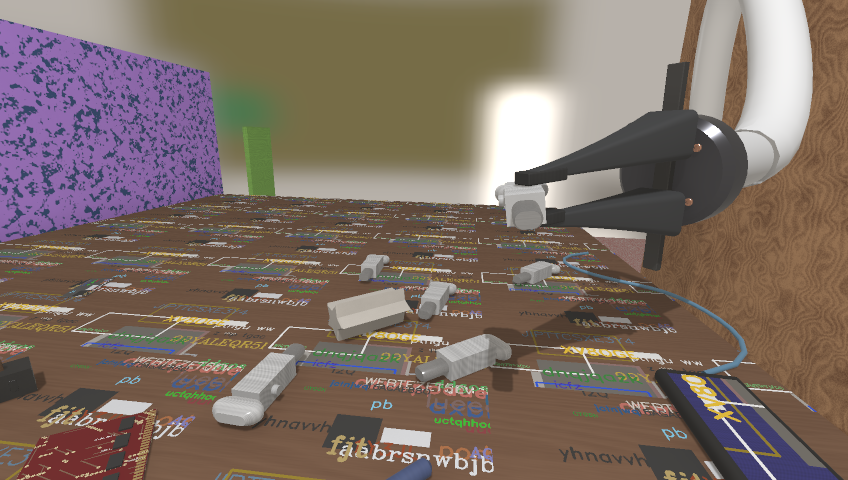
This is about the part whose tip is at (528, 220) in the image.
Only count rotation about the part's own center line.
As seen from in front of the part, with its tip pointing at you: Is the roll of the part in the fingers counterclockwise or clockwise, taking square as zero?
counterclockwise
